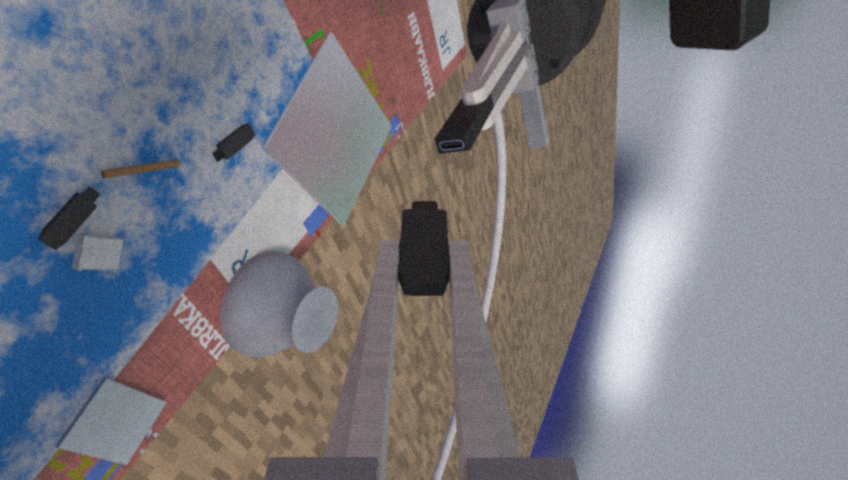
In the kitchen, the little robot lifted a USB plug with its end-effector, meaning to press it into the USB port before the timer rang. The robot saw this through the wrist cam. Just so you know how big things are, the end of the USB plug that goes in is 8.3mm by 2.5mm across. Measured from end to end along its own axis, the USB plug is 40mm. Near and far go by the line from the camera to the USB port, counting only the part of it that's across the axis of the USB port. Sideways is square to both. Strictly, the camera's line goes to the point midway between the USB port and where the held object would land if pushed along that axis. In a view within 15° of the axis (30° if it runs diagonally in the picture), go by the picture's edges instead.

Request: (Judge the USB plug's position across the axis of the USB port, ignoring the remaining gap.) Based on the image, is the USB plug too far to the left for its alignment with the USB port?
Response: No
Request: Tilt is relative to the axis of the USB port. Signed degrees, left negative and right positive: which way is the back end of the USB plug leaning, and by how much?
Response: +15°
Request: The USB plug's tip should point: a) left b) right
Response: b
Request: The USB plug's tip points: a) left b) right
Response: a
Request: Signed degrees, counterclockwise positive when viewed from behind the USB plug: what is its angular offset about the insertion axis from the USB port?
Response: -18
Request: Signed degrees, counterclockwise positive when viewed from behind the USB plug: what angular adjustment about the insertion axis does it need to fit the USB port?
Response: +18
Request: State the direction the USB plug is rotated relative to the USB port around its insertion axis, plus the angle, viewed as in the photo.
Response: clockwise, 18°
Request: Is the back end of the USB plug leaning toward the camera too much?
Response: Yes
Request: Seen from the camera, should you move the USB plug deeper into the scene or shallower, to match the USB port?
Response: Shallower
